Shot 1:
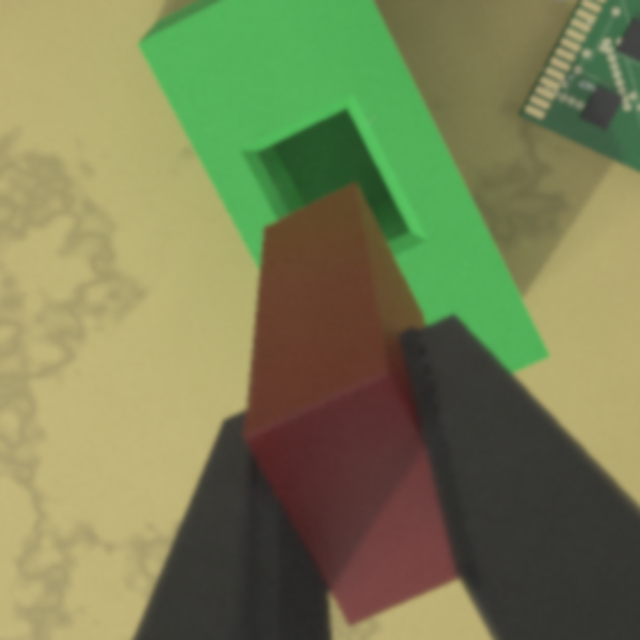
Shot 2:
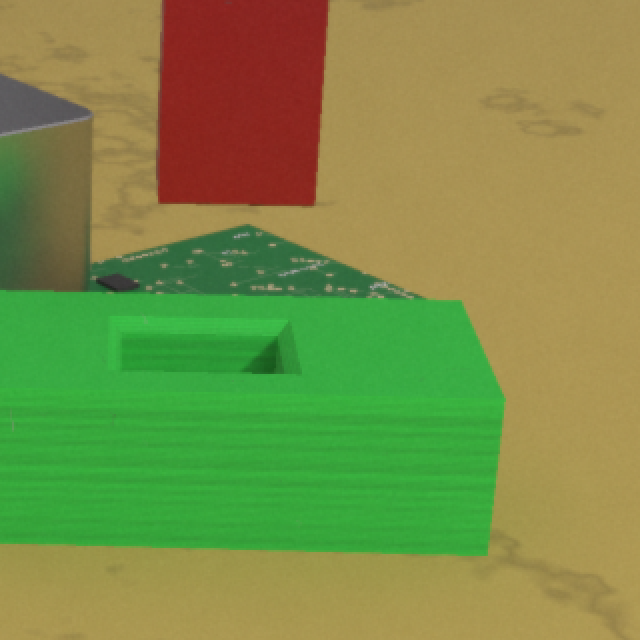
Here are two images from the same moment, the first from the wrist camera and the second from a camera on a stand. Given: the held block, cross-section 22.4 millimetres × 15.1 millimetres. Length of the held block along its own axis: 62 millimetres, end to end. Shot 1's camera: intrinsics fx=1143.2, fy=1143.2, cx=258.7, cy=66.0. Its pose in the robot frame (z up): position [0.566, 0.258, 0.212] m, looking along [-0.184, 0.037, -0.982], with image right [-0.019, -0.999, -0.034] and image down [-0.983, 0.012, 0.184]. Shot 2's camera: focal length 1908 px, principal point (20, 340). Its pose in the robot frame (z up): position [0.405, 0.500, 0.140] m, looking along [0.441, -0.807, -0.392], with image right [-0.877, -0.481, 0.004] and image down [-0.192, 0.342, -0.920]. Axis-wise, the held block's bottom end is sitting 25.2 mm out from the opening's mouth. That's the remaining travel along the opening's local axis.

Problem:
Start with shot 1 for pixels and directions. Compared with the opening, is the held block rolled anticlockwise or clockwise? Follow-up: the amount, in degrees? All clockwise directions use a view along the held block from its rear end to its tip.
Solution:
0°
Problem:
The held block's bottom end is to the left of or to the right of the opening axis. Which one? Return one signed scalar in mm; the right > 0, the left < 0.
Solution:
0.2
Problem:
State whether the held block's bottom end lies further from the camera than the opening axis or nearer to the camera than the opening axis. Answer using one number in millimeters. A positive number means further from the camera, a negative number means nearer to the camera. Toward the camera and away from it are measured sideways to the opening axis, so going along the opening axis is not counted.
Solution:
3.6
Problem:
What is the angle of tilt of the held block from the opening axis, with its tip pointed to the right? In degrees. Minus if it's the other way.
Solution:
0
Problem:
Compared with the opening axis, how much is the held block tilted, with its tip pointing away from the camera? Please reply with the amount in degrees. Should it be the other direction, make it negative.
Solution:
0
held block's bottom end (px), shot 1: (343, 269)
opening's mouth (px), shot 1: (334, 195)
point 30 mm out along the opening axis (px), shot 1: (340, 257)
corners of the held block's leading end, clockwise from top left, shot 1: (263, 226), (355, 181), (422, 311), (331, 353)
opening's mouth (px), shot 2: (202, 344)
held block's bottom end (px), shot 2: (233, 189)
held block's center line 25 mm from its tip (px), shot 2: (241, 20)
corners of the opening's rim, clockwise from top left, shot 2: (121, 320), (278, 324), (287, 368), (121, 365)
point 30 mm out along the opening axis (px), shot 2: (210, 155)
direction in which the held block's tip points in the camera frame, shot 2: [0.00, 0.92, 0.39]
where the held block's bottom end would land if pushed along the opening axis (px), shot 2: (225, 347)
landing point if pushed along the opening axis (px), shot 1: (337, 215)
